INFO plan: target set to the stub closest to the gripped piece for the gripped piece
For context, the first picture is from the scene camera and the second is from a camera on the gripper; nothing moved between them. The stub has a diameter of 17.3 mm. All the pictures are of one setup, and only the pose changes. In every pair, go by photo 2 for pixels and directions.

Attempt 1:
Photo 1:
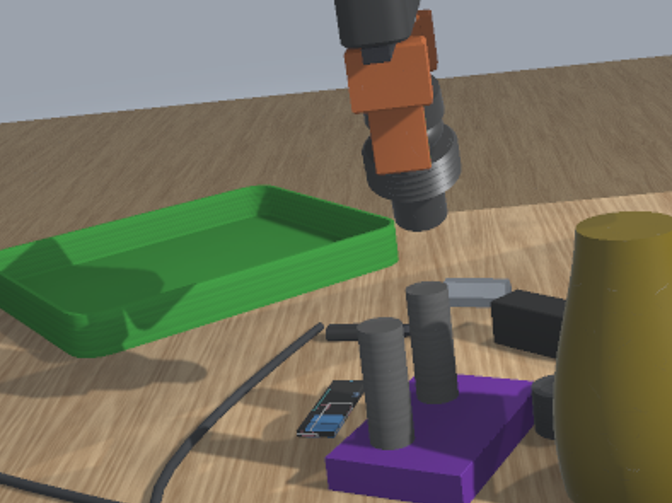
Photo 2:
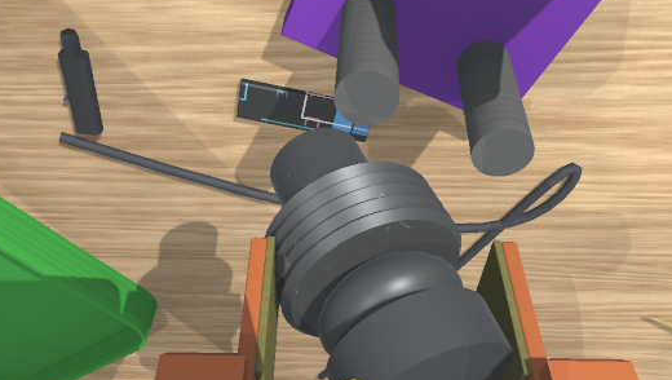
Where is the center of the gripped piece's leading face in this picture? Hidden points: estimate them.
(315, 165)

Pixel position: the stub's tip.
(366, 99)

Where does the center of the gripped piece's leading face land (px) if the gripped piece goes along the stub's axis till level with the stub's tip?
(322, 97)

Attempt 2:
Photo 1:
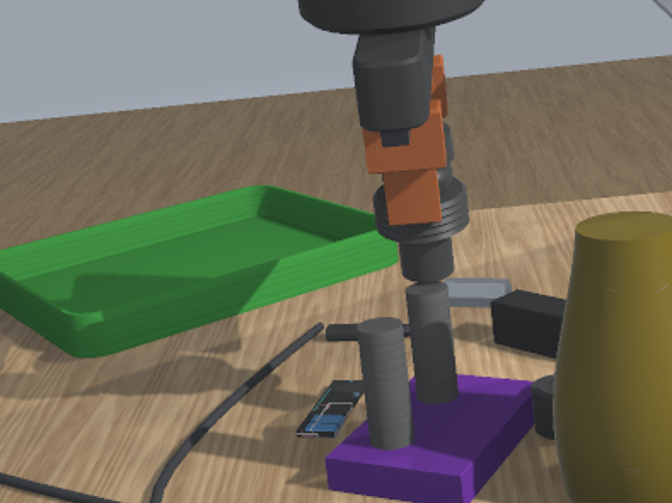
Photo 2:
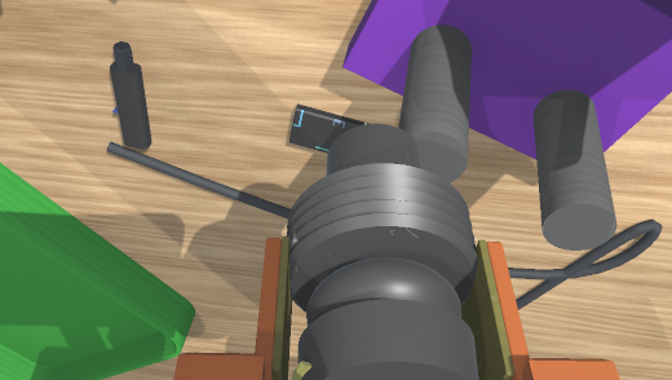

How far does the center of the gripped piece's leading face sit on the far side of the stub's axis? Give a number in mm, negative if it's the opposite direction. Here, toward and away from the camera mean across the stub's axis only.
0

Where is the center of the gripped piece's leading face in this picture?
(373, 159)

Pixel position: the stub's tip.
(430, 160)

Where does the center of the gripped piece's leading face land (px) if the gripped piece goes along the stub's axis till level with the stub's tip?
(374, 151)
